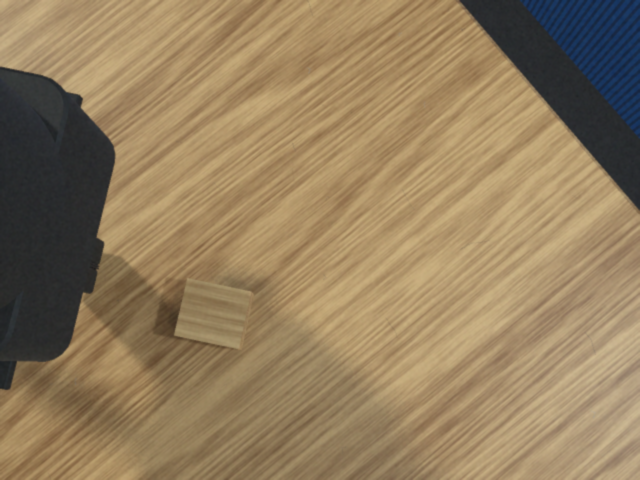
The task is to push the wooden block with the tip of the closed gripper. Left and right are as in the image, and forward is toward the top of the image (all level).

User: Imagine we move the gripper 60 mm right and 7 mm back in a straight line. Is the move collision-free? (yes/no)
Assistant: no
